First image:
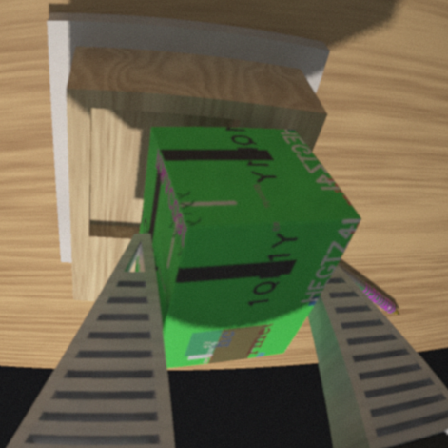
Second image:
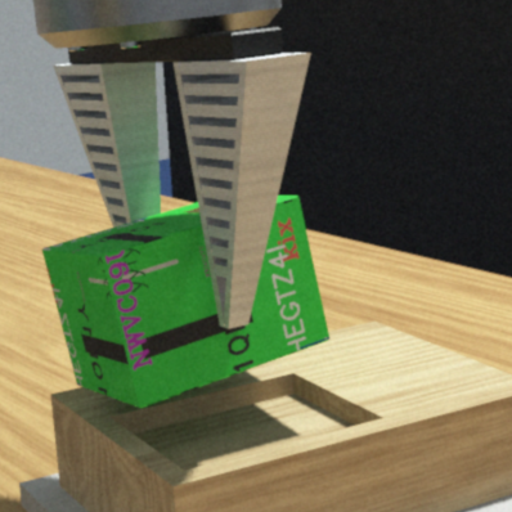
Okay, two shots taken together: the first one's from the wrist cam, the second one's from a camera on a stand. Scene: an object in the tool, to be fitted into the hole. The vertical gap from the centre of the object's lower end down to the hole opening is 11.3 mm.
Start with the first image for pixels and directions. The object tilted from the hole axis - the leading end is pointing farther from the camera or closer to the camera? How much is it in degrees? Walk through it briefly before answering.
Leading end at [209, 205]
30 mm back along its center line: [238, 278]
If it were straight, that would be at [220, 286]
The difference has a component of 4.5 px closer to the camera
At about 2.07 px/mm, that's 4.5 / 2.07 = 2.2 mm
Its tail end leans asin(2.2 / 30) = 4° that way, so its leading end points farther from the camera
Answer: farther, 4 deg
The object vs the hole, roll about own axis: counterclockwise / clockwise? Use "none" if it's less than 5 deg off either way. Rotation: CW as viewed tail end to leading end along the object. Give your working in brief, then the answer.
Across its leading end, its midline runs from [143, 207] to [268, 203]
Matched to the hole, that would run from [143, 207] to [268, 203]
So it's rolled about 0°
Answer: none
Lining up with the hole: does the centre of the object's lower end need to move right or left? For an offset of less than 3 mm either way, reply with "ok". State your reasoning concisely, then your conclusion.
Leading end at [209, 205], hole at [156, 185]
Gap along the axis ≈ 11.3 mm
Pushed straight in, it lands at [205, 180]
Its miss has a component of 49.3 px right
Scale that way ≈ 3.0 px/mm
Offset = 49.3 / 3.0 = 16.4 mm
Answer: left
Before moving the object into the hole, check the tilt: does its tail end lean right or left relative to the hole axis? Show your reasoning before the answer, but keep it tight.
Leading end at [209, 205]
30 mm back along its center line: [238, 278]
If it were straight, that would be at [220, 286]
The difference has a component of 18.4 px right
At about 3.67 px/mm, that's 18.4 / 3.67 = 5.0 mm
Its tail end leans asin(5.0 / 30) = 10° that way, so its leading end points left
Answer: right
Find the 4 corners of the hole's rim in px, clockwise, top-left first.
[90, 108], [240, 120], [203, 243], [88, 236]
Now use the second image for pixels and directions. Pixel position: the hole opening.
[243, 417]
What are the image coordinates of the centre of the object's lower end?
[200, 363]
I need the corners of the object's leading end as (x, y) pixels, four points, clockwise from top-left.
[79, 385], [251, 326], [328, 340], [140, 408]
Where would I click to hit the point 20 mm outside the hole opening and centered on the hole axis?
[239, 344]
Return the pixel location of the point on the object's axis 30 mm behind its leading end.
[175, 256]
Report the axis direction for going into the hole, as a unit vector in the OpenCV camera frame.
[0.07, 0.96, 0.28]
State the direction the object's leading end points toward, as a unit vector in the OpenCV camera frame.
[0.23, 0.95, 0.19]
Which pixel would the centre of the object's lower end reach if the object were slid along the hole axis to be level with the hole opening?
[203, 403]
